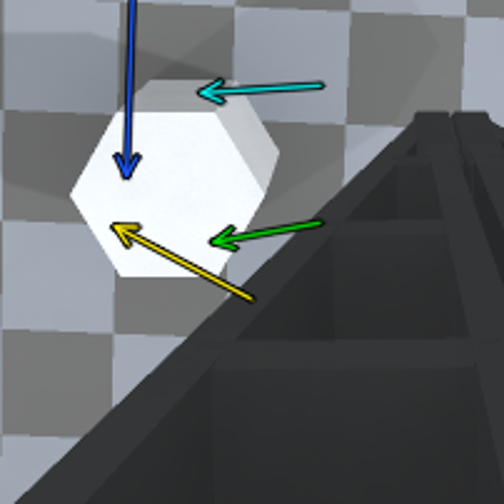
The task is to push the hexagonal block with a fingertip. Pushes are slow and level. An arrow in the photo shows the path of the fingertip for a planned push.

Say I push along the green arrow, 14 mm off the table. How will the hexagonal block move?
It slides, and turns clockwise by about 30° (seen from above).

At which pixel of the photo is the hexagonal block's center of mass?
[181, 172]

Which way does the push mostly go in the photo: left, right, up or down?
left

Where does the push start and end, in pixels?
From [320, 222] to [213, 241]
